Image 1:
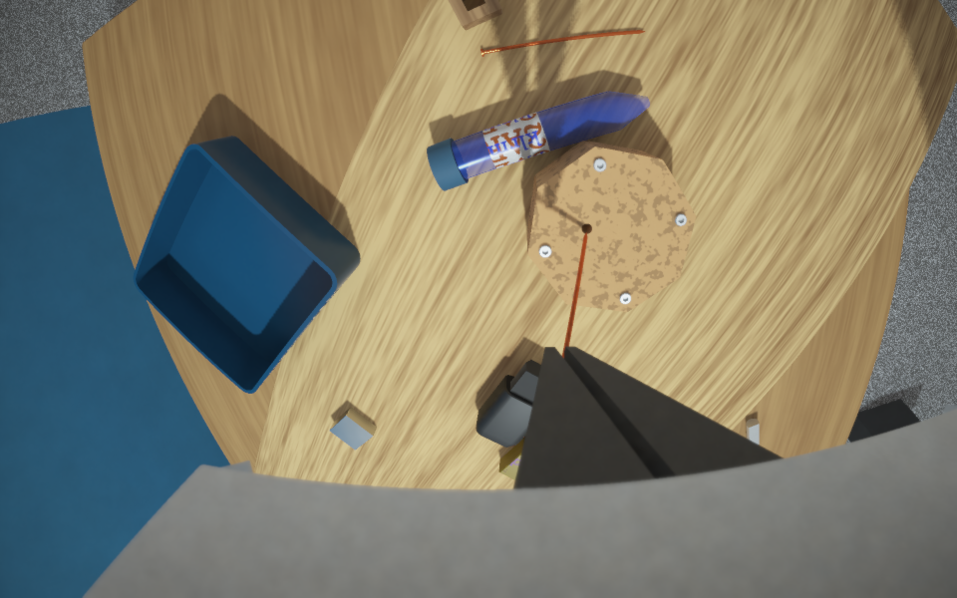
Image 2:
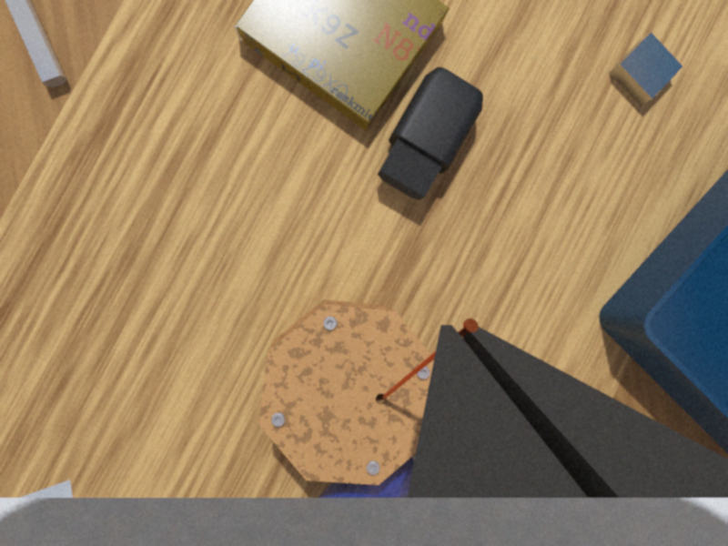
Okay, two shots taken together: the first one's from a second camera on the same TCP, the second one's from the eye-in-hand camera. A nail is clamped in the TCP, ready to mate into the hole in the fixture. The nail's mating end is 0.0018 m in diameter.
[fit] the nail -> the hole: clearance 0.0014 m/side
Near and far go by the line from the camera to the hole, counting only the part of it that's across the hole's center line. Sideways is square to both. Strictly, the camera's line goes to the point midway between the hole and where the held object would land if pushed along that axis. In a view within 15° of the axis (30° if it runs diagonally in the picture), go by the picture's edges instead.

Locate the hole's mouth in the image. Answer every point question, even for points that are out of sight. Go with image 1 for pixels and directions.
[586, 228]
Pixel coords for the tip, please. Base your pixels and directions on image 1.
[586, 232]
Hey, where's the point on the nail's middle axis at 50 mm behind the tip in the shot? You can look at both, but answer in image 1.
[569, 331]
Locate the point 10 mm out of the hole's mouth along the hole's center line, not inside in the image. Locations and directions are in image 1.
[590, 235]
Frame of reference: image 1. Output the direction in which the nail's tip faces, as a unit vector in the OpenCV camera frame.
[0.27, -0.78, 0.56]
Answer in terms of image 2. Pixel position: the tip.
[383, 397]
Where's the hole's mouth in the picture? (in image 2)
[381, 399]
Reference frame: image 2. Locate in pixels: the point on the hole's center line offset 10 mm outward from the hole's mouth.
[384, 405]
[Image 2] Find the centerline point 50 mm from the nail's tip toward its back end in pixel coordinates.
[430, 358]
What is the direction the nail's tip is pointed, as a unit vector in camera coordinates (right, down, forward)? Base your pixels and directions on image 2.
[-0.27, 0.47, 0.84]
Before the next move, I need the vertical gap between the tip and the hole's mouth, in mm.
2 mm
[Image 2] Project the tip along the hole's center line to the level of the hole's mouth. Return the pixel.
[382, 396]
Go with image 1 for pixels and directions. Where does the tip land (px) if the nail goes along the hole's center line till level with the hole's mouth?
[585, 231]
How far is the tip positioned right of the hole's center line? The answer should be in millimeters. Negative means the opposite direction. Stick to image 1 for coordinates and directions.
-1
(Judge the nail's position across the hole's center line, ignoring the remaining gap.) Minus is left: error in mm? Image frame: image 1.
-1 mm
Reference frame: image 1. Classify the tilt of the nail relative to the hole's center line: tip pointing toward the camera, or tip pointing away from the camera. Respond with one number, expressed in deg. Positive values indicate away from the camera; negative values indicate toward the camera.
-20
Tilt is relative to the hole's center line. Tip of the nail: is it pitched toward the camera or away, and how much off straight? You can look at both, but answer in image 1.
Toward, 20°
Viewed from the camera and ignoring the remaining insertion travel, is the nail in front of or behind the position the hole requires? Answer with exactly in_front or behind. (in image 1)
behind
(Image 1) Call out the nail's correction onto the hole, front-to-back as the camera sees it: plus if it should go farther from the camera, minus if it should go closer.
-1 mm
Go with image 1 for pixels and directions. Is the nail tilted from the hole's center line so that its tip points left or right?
Right
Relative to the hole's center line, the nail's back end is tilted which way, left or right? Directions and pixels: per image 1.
Left
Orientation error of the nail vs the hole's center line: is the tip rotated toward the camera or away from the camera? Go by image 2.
Away
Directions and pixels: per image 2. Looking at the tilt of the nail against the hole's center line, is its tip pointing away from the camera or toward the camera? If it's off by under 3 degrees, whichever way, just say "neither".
Away
